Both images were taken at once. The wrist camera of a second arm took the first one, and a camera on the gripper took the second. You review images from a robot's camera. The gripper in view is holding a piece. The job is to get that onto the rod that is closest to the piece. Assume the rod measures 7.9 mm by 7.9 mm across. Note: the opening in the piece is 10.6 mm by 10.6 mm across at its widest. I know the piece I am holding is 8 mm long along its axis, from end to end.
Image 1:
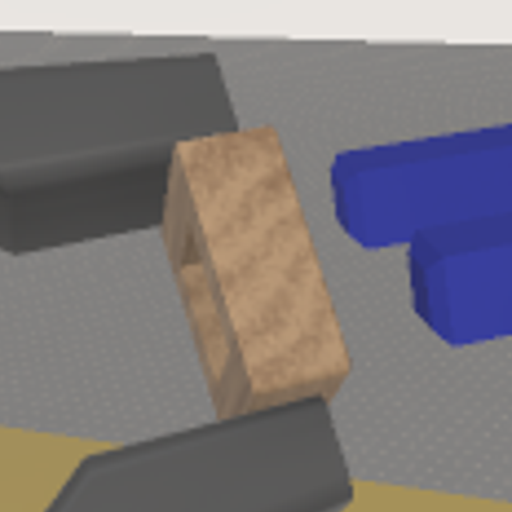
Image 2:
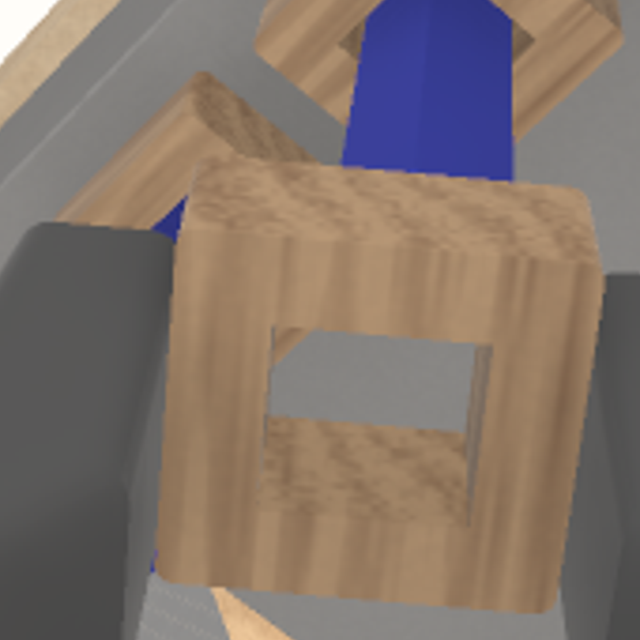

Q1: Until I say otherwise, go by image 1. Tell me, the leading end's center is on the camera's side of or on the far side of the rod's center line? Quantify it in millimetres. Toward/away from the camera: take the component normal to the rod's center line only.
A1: Camera's side, 1.3 mm
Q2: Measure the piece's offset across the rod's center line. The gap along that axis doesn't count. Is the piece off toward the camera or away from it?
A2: toward
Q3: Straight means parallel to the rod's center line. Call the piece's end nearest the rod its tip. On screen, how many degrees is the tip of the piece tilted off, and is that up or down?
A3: 2°, up
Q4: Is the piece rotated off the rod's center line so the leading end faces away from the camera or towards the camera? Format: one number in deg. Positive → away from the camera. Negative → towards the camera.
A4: 3
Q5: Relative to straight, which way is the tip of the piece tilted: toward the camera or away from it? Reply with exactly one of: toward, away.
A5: away
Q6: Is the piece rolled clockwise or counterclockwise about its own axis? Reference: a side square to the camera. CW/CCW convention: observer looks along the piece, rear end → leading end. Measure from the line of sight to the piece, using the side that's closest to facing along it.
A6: Counterclockwise
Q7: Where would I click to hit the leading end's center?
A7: [296, 285]
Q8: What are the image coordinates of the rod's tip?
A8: [419, 290]
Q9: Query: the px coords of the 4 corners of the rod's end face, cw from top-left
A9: [406, 251], [425, 270], [432, 330], [414, 310]
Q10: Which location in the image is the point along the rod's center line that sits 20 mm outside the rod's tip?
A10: [177, 339]
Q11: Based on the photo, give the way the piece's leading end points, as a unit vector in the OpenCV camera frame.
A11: [0.89, -0.25, 0.37]
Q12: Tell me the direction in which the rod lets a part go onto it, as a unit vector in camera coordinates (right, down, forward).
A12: [0.92, -0.22, 0.32]
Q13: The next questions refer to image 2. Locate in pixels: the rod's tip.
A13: [417, 263]
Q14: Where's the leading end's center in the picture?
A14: [375, 339]
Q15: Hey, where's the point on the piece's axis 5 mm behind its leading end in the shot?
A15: [373, 397]
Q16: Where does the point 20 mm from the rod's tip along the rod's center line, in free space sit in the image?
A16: [397, 503]
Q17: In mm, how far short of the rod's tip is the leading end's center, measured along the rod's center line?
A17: 10.2 mm
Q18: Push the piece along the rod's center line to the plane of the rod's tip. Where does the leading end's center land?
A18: [388, 231]
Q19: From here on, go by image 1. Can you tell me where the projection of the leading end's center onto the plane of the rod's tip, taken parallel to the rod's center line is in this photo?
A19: [417, 262]
